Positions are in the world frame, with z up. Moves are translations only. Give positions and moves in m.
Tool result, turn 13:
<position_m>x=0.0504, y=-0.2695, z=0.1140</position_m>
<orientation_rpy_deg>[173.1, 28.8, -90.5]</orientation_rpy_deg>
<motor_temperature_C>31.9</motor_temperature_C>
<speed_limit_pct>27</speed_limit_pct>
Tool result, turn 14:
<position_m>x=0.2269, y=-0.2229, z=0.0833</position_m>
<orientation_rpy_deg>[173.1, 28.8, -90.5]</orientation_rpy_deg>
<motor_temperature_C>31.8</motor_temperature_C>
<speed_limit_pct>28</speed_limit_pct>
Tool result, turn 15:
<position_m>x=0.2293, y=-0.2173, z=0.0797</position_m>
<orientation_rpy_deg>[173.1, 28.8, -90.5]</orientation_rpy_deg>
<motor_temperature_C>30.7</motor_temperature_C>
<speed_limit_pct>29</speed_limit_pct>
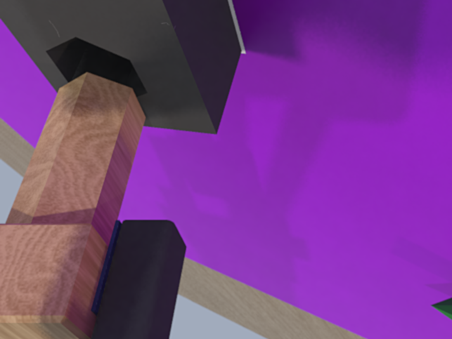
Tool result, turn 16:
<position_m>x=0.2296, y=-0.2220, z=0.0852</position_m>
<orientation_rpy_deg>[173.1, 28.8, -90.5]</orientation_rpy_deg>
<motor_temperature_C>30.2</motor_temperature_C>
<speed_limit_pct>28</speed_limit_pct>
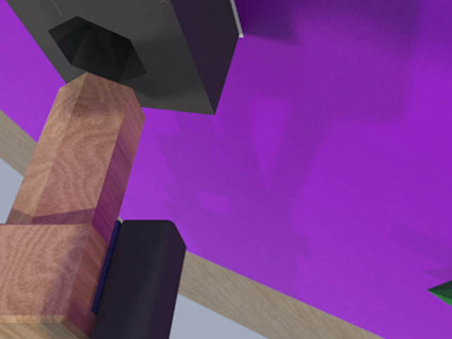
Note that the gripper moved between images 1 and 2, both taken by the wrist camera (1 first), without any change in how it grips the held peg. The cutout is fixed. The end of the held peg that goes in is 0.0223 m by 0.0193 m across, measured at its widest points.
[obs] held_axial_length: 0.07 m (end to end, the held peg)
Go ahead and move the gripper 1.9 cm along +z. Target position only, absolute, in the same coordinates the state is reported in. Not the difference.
x=0.2296, y=-0.2220, z=0.1042
